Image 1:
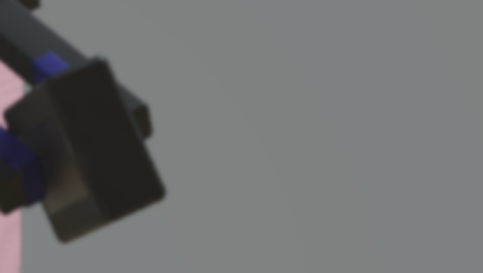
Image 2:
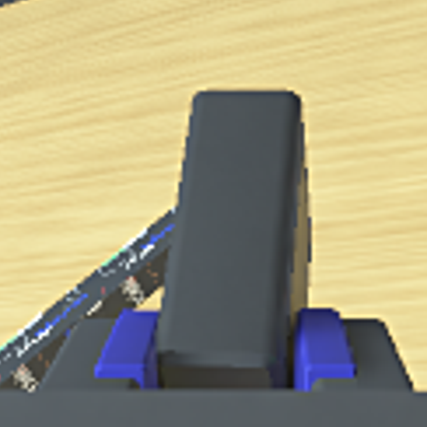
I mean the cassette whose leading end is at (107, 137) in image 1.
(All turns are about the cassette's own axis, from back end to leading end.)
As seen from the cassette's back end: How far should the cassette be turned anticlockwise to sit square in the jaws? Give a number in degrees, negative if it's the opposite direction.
-5

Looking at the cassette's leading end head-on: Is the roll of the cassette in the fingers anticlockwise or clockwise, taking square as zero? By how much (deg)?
5° clockwise

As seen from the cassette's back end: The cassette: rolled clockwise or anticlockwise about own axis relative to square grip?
Anticlockwise
